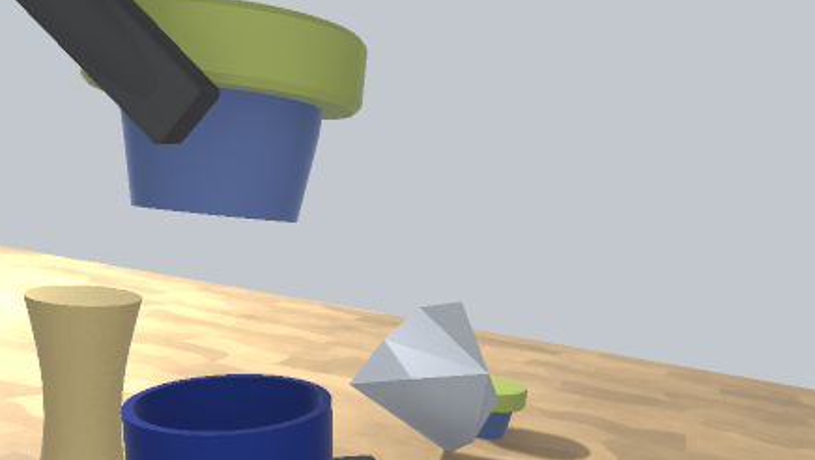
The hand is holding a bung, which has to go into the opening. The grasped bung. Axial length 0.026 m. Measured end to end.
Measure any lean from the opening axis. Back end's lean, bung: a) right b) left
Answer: a

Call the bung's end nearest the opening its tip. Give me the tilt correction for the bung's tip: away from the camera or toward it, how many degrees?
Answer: Away from the camera, 3.3°

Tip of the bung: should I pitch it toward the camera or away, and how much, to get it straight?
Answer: Away, 3.3°

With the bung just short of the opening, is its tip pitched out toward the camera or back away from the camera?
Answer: Out toward the camera

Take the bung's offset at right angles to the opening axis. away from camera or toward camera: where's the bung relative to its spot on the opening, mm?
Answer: away from camera, 3.3 mm

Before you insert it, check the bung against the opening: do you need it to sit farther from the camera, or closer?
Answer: Closer

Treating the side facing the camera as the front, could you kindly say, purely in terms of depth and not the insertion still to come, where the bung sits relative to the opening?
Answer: Behind it
